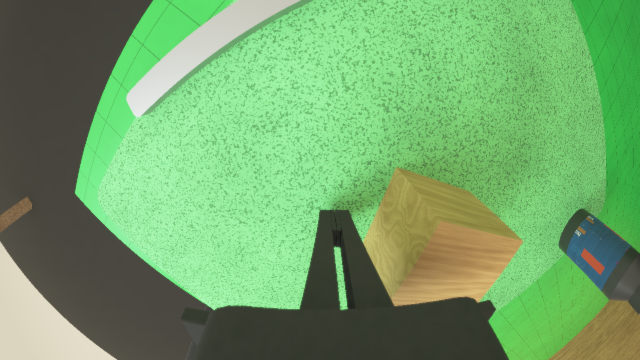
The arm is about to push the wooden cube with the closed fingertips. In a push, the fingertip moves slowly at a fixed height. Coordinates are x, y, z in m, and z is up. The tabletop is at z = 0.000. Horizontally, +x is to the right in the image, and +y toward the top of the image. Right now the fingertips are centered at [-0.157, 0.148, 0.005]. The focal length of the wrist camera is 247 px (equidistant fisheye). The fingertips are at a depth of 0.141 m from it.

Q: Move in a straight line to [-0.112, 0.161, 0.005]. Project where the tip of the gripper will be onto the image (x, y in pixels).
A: [412, 196]

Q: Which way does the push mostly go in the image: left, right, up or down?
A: right

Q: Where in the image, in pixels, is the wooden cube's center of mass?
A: [434, 246]

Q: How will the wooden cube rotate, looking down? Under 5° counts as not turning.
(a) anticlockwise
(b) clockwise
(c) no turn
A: b

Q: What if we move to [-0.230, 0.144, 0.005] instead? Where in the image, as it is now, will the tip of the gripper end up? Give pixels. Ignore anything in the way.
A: [215, 222]

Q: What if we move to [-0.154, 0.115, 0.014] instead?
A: [338, 270]

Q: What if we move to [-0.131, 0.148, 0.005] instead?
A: [377, 216]
